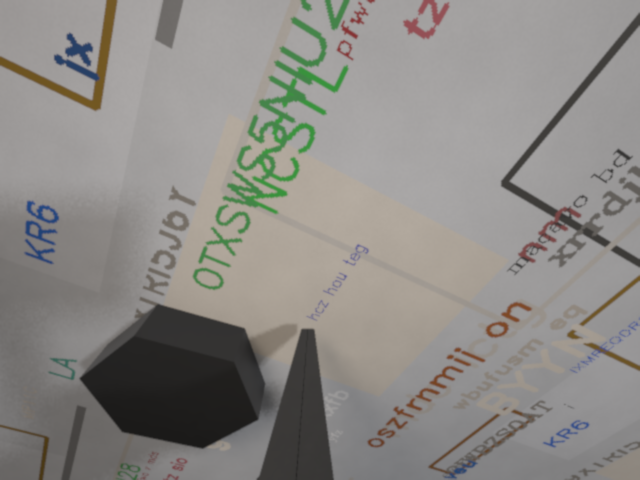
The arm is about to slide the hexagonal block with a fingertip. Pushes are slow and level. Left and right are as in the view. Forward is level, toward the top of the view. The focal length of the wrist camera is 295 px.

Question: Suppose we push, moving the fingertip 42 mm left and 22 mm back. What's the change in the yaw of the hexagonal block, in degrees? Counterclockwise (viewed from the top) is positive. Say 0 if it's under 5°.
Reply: 0

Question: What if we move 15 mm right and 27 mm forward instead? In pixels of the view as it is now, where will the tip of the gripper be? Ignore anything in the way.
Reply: (342, 282)

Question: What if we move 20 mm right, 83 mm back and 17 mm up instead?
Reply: (347, 472)

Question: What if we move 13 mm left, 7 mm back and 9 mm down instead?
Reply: (282, 329)

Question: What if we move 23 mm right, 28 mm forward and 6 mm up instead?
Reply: (366, 289)
